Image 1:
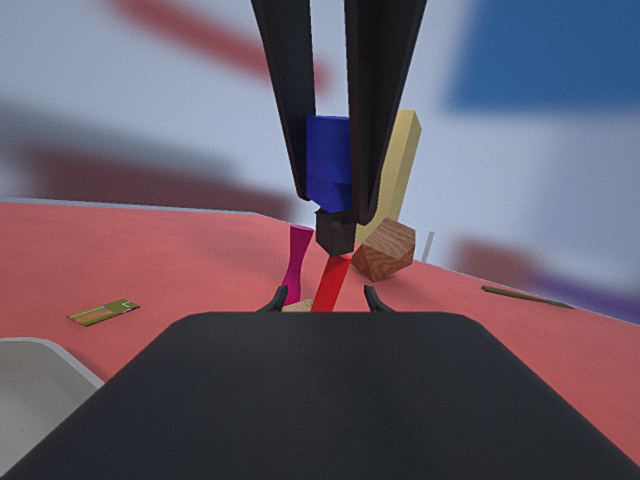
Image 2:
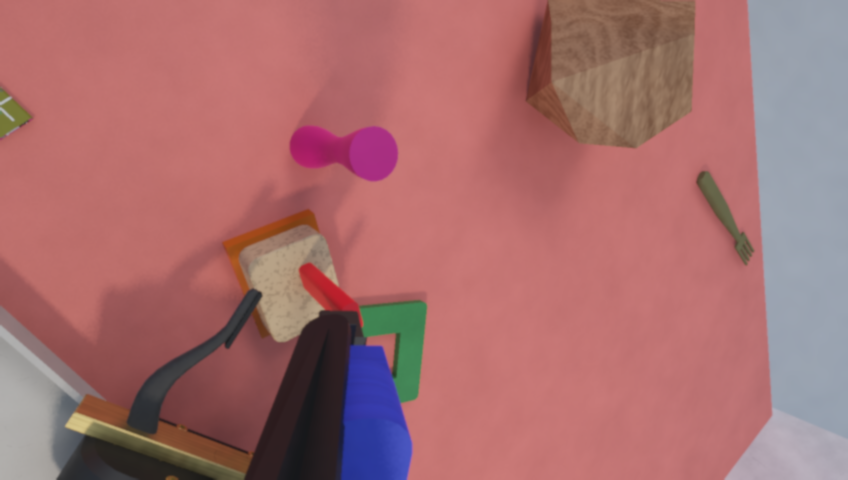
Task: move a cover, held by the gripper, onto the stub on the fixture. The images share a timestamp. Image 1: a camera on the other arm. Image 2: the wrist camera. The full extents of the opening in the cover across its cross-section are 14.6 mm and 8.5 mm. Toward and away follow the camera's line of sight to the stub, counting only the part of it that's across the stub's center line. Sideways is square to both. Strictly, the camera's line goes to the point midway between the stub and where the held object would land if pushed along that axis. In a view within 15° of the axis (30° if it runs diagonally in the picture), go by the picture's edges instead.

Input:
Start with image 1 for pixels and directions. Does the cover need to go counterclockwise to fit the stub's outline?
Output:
Yes

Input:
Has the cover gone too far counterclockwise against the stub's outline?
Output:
No

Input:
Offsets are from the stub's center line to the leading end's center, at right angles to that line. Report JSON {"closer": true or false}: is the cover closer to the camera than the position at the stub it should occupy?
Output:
{"closer": true}

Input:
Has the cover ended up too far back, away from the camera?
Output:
No

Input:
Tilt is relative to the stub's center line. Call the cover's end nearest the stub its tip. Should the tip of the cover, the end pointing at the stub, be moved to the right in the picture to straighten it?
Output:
No

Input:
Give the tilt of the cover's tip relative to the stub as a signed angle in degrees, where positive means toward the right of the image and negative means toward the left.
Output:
+13°

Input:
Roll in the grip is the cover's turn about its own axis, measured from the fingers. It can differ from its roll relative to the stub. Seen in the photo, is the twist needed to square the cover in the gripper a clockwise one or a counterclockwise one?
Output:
It's a counterclockwise twist.

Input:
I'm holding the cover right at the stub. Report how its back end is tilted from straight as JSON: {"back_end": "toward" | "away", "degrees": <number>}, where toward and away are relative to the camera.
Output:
{"back_end": "toward", "degrees": 16}

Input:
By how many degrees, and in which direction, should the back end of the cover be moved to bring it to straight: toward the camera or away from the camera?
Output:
16°, away from the camera

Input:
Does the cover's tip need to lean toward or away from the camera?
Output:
It needs to lean toward the camera.

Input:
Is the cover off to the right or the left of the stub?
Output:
It's off to the left.

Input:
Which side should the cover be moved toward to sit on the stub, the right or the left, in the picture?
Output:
right

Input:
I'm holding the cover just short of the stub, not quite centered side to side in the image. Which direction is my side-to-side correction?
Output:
Rightward.
